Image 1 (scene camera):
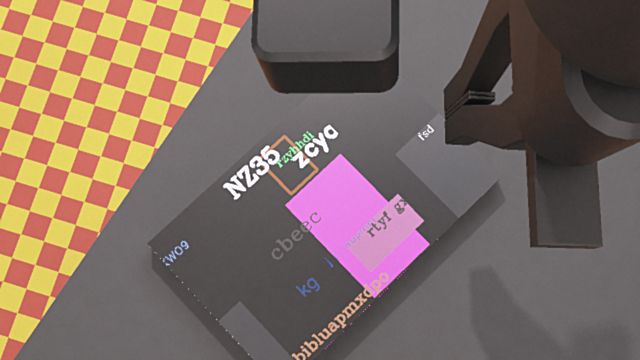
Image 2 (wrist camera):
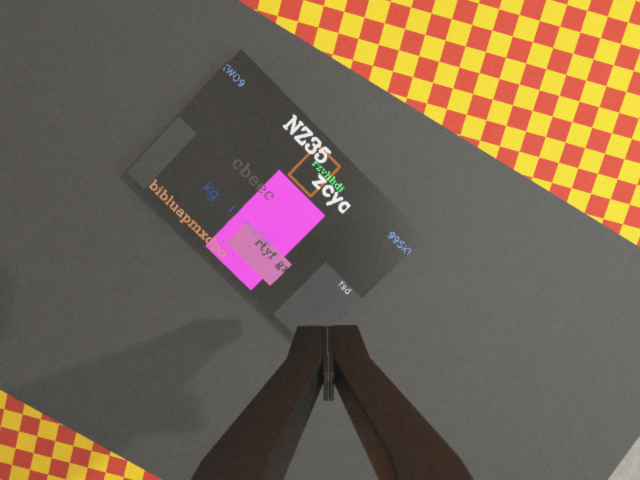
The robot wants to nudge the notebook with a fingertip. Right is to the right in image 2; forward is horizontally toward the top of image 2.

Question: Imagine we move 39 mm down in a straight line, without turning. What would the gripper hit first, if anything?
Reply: Nothing
